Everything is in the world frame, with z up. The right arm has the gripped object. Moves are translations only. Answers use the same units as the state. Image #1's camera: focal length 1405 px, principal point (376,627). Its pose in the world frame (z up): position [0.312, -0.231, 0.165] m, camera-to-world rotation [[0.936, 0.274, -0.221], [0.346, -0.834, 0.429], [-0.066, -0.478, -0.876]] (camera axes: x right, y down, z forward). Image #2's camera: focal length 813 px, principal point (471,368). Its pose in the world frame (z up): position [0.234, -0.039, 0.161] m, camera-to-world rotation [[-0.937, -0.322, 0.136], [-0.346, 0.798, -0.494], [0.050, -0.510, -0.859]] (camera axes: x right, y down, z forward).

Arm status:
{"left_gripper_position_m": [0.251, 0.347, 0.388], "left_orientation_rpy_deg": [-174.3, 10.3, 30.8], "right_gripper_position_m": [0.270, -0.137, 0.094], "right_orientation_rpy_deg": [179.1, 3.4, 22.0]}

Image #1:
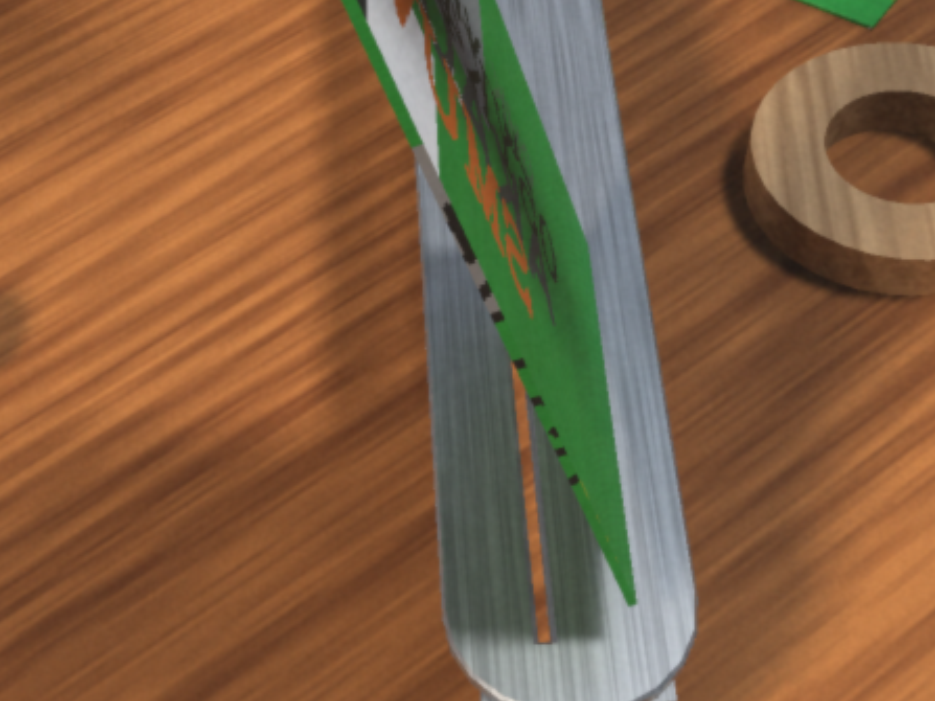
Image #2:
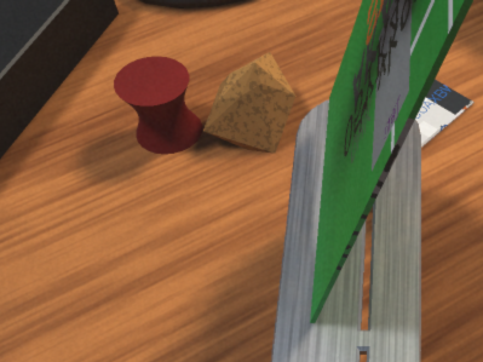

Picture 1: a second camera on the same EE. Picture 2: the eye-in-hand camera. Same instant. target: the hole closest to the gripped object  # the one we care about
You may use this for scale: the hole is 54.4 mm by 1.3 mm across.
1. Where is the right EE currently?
[0.270, -0.137, 0.094]
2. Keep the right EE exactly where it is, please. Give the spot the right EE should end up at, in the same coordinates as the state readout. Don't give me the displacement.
[0.270, -0.137, 0.094]
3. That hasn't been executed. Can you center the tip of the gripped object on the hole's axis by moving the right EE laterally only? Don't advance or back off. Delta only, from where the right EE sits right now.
[-0.009, -0.003, 0.000]
